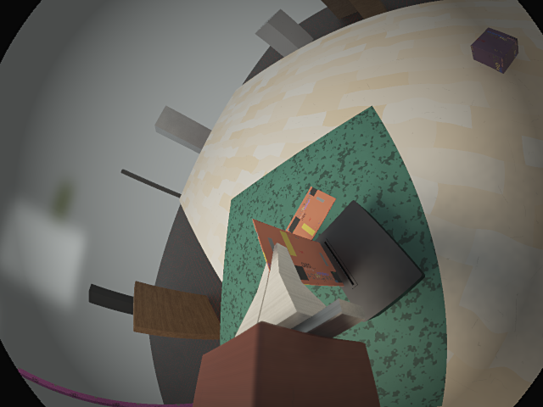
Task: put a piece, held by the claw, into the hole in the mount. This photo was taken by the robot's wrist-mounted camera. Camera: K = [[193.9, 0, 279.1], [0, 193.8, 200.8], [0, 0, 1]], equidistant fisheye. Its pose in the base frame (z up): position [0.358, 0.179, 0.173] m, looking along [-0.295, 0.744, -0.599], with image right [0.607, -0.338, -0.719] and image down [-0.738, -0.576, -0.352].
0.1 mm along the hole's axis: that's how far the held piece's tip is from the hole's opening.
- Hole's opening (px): [338, 262]
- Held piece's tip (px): [331, 263]
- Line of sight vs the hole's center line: 31°
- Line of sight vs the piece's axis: 33°
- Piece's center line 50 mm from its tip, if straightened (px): [297, 255]
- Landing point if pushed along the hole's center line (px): [331, 263]
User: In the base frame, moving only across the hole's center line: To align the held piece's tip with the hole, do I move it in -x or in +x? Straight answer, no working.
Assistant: +x
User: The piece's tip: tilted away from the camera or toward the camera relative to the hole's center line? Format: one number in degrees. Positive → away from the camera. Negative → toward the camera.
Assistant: 0
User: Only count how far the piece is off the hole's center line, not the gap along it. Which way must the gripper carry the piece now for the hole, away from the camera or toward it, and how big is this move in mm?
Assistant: Toward the camera, 8 mm.
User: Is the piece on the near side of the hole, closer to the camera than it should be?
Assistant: No
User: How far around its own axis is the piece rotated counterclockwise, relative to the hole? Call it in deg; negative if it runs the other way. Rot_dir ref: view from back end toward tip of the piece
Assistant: -3
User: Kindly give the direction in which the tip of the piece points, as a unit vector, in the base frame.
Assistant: [0.00, 0.00, -1.00]
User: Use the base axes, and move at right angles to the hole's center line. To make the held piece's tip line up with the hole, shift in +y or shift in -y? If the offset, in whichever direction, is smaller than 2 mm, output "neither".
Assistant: -y
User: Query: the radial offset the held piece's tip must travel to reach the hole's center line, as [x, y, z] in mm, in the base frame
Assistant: [6.9, -4.3, 0.0]
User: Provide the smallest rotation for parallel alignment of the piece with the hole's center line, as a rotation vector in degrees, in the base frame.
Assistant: [0, 0, 0]
